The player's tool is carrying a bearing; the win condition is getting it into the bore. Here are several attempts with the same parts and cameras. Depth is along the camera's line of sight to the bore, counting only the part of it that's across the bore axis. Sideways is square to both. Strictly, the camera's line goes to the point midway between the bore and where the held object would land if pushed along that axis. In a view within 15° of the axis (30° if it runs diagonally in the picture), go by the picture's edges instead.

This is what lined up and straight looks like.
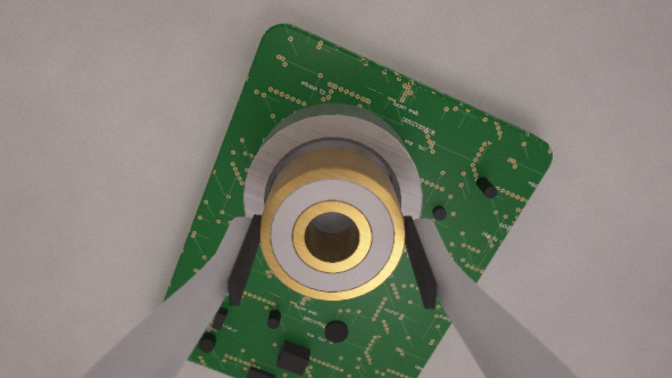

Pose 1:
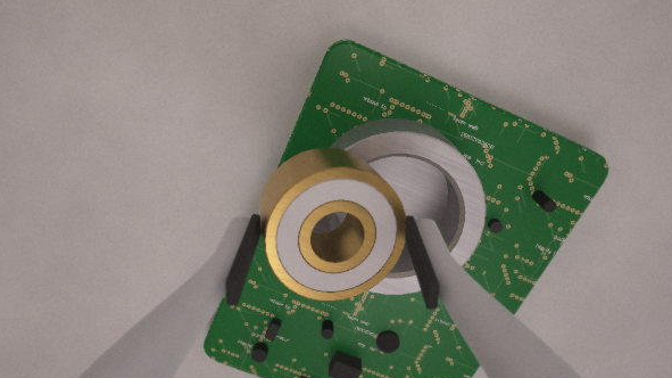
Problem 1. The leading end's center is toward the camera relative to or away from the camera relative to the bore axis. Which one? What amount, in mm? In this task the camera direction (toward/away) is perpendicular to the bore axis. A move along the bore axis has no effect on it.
7.0 mm toward
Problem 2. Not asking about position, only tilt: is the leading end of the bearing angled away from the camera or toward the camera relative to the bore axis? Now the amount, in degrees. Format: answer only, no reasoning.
2 deg toward
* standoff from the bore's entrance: 5.8 mm

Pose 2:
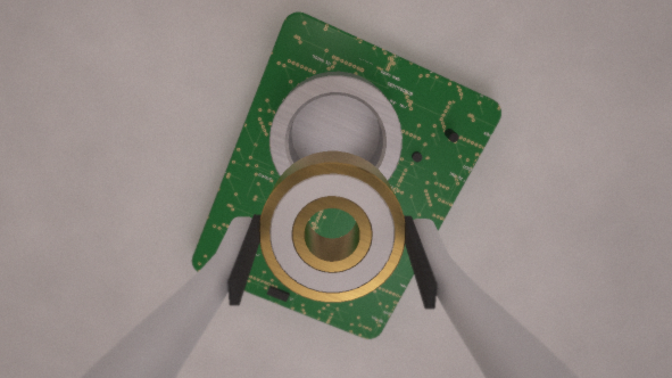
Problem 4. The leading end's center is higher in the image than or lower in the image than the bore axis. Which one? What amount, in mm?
5.9 mm lower
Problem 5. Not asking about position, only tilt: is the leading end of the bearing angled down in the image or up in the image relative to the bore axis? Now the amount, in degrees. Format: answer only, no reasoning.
5 deg down
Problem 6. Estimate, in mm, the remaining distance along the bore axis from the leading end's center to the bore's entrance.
Unclear when looking along the axis: roughly 51 to 69 mm. A look from the side would settle it.

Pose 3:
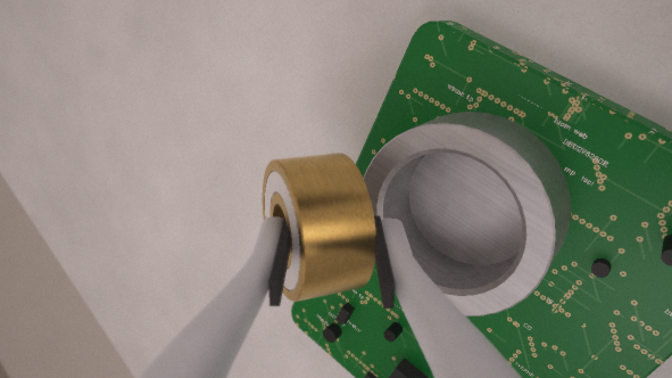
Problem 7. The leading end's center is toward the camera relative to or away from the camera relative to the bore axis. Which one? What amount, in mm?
15.2 mm away
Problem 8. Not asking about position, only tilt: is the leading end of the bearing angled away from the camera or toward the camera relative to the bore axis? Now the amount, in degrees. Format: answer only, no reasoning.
26 deg toward
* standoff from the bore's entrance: 9.5 mm

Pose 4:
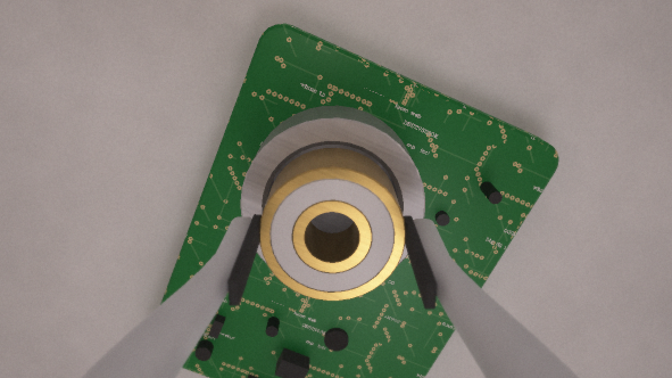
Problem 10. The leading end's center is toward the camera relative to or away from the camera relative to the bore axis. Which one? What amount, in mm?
0.0 mm
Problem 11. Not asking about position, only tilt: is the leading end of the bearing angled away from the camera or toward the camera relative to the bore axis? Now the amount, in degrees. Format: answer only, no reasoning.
0 deg
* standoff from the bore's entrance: 0.3 mm

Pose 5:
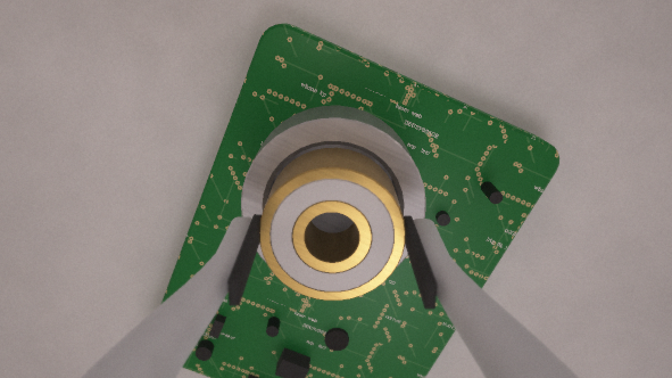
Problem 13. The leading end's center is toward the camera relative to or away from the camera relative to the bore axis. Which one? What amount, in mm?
0.0 mm
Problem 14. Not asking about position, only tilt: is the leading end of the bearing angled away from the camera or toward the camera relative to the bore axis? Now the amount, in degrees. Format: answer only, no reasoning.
0 deg
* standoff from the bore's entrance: 0.3 mm

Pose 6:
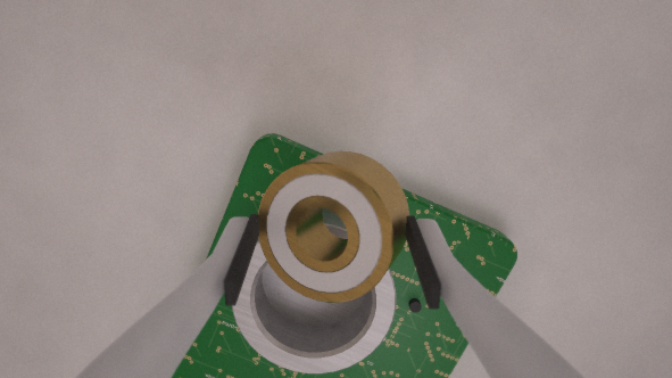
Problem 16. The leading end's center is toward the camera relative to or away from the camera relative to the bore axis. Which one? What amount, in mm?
27.3 mm toward
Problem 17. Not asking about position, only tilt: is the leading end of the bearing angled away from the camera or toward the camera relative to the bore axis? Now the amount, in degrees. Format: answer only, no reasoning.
0 deg
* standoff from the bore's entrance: 8.2 mm
